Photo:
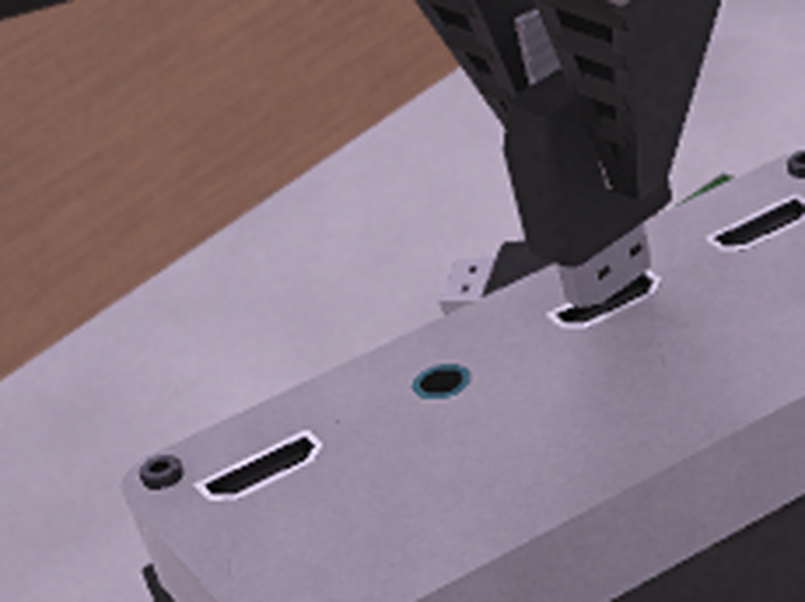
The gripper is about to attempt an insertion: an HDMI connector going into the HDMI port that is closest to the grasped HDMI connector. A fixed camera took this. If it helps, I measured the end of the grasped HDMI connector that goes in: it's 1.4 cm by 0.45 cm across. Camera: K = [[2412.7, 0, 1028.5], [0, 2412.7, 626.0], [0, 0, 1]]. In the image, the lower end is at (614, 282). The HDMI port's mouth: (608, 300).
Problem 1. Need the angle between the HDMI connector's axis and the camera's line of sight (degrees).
57

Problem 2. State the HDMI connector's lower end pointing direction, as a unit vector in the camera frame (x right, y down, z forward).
[0.07, 0.74, 0.67]

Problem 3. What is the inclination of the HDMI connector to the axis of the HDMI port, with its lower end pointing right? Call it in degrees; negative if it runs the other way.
0

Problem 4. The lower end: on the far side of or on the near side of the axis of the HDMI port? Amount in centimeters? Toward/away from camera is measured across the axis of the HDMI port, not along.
0.1 cm to the near side

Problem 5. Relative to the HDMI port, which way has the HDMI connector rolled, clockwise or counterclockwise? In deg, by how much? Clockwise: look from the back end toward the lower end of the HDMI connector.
14 degrees counterclockwise

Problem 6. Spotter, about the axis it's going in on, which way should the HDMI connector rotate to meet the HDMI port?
Clockwise

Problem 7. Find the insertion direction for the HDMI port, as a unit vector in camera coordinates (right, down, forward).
[0.07, 0.73, 0.68]

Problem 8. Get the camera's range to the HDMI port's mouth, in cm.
34.0 cm

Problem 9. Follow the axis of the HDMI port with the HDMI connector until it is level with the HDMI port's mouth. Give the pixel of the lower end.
(618, 302)

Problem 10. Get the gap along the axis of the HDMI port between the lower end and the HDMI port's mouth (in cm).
0.3

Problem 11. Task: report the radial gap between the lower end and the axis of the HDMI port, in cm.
0.2
